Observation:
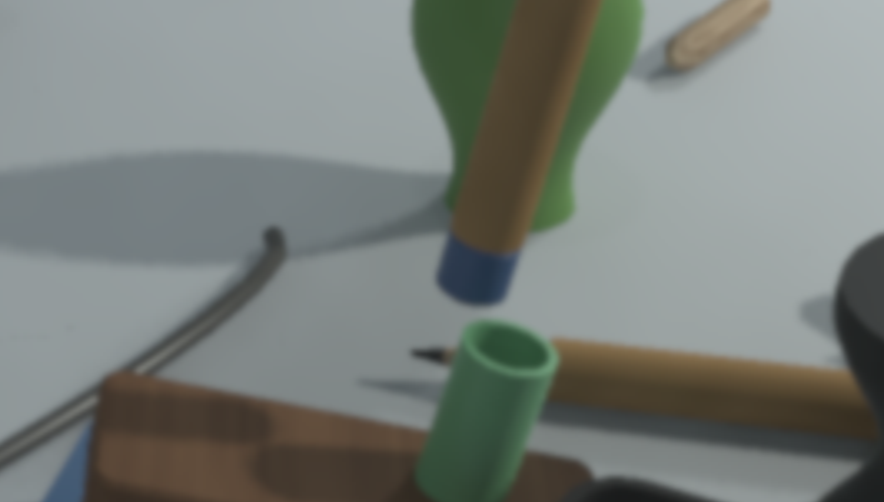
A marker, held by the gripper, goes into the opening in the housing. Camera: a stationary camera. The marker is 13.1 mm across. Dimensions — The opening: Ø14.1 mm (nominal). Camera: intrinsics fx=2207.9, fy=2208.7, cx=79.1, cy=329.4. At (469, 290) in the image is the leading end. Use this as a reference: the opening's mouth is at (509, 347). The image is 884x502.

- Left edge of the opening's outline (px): (470, 333)
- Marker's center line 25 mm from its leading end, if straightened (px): (511, 168)
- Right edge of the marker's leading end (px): (500, 299)
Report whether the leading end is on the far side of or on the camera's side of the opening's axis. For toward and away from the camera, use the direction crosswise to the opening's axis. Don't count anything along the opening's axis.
Far side
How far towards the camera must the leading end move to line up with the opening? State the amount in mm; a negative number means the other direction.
10.6
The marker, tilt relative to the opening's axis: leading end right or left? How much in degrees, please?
1° right
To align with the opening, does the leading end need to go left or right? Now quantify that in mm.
9.7 mm right
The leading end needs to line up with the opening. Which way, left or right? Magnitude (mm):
9.7 mm right
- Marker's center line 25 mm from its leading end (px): (507, 167)
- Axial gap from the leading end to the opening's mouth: 2.1 mm
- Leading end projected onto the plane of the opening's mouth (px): (466, 300)
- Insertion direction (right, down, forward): [-0.18, 0.82, 0.55]
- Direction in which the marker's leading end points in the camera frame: [-0.16, 0.82, 0.54]
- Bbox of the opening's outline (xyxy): [469, 323, 549, 371]
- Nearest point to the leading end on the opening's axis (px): (513, 337)
